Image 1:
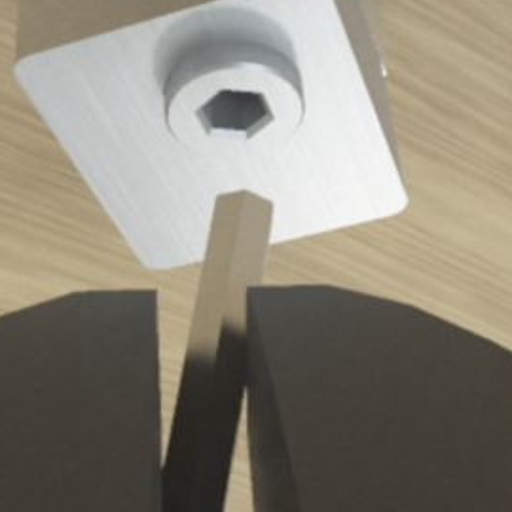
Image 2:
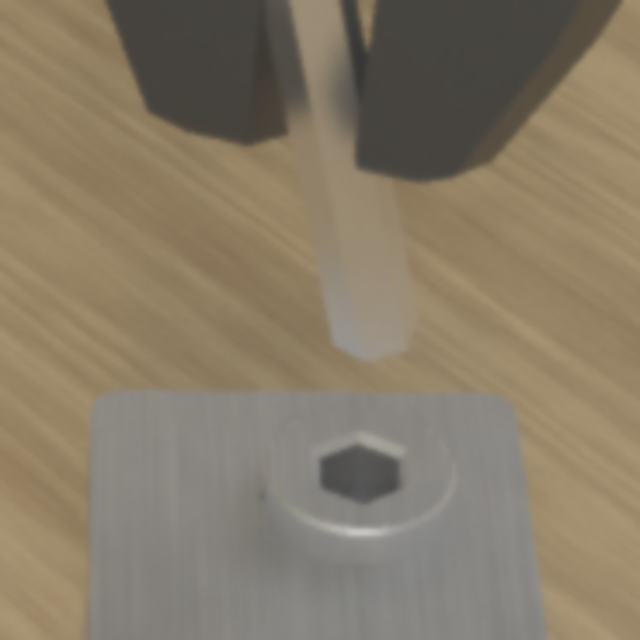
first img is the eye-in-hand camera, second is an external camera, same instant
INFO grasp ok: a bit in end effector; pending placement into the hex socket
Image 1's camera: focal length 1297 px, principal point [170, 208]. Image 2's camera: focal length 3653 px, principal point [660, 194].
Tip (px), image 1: [245, 205]
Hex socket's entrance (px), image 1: [235, 115]
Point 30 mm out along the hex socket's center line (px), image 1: [254, 349]
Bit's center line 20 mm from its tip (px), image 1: [214, 378]
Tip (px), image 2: [377, 336]
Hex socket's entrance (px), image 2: [360, 467]
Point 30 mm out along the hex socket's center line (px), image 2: [387, 164]
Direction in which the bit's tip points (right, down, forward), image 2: [0.11, 0.79, 0.61]
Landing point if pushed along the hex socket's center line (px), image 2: [366, 463]
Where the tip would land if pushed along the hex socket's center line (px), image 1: [237, 111]
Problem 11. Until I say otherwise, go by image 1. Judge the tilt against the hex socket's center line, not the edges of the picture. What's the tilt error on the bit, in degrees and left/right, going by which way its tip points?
12° right
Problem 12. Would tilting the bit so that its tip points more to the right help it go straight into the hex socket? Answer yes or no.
no
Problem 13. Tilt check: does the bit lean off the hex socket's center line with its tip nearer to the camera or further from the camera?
Nearer
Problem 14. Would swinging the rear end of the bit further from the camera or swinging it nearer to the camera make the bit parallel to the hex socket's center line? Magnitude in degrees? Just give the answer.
3° nearer
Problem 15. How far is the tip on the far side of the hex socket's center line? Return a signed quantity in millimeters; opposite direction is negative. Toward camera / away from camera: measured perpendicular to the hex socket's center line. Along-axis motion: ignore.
-0.6
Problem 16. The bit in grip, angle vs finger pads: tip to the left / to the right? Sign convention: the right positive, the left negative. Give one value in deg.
11
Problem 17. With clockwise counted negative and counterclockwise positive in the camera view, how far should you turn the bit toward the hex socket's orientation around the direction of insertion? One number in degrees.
+19°
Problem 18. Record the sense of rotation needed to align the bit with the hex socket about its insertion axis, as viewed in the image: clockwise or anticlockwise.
anticlockwise
